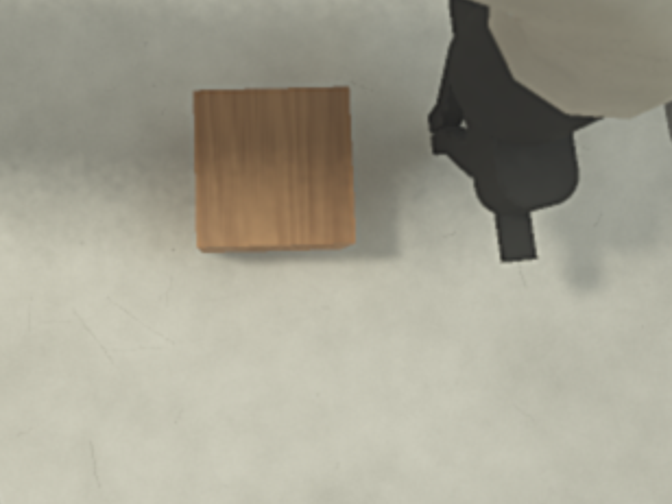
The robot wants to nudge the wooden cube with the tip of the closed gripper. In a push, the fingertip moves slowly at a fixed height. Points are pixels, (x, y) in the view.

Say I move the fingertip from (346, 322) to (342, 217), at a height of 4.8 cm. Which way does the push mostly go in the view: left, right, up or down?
up

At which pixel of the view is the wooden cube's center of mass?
(271, 174)

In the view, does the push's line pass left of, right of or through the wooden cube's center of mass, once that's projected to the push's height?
Right of it

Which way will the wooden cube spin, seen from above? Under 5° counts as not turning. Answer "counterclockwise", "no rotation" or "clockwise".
counterclockwise
